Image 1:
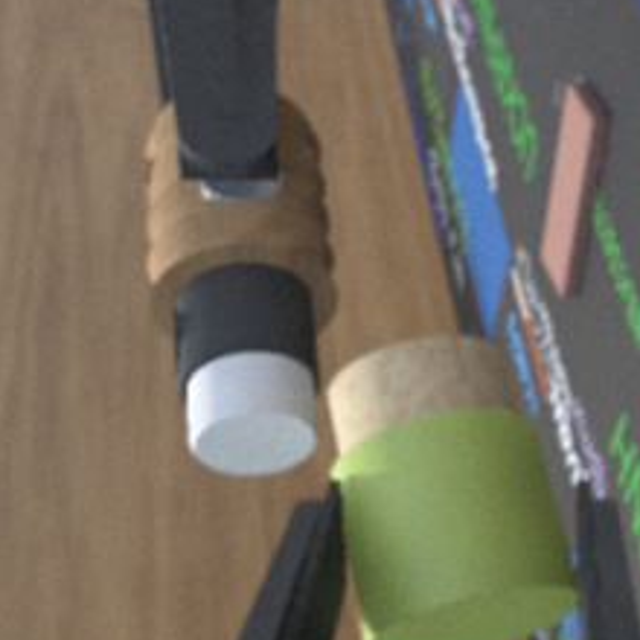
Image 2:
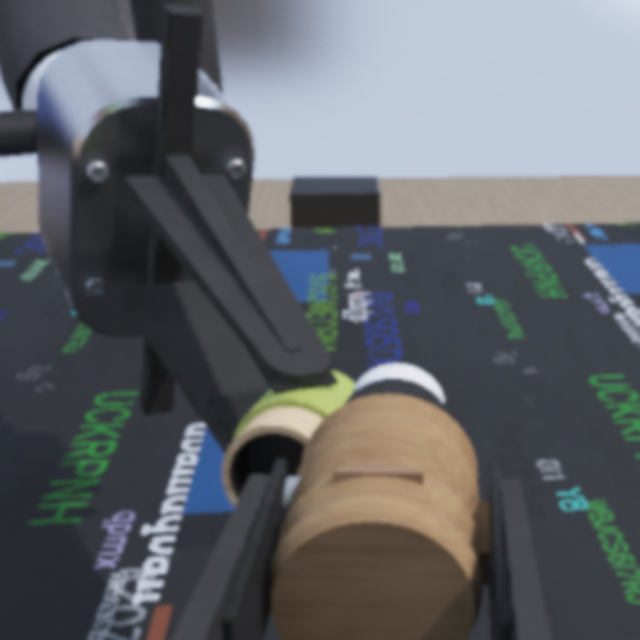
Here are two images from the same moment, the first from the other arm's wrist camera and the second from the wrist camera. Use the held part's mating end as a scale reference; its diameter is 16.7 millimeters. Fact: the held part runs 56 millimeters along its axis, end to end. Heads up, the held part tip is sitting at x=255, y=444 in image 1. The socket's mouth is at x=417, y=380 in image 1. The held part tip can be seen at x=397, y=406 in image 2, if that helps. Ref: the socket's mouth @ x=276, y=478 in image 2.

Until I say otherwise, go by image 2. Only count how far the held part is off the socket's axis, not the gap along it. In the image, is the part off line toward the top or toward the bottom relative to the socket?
Toward the top
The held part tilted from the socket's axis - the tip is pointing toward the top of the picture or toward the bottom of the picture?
Up
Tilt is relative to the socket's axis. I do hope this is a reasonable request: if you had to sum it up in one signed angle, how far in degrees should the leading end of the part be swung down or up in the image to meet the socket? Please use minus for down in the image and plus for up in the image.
-6°
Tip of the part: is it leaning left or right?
Left.
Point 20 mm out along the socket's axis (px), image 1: x=384, y=241
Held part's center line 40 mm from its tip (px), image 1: x=240, y=218
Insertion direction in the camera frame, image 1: [0.25, 0.88, -0.40]
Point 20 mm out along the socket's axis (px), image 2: x=242, y=527
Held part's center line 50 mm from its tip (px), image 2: x=377, y=577
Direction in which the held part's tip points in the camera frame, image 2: [-0.01, -0.37, 0.93]
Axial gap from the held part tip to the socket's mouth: 5.2 mm
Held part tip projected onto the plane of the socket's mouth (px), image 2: x=402, y=396
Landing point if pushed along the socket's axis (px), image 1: x=261, y=479
